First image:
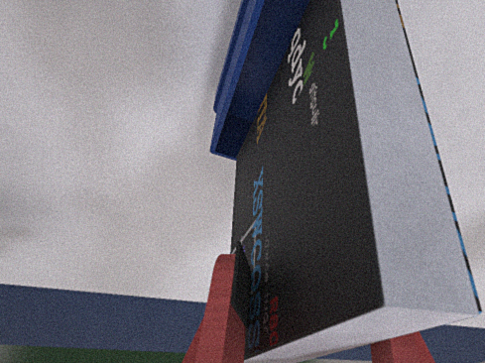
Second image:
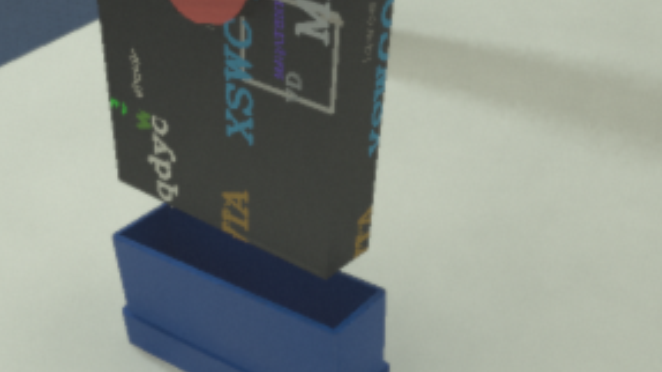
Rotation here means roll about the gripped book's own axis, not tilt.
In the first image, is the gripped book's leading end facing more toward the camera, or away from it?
away

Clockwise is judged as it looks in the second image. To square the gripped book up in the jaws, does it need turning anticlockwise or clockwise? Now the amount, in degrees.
anticlockwise, 27°

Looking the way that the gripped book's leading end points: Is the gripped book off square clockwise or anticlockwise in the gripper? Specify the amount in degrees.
clockwise, 27°

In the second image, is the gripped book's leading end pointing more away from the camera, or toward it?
away

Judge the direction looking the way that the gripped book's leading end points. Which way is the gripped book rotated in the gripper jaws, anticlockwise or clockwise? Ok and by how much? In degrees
clockwise, 27°
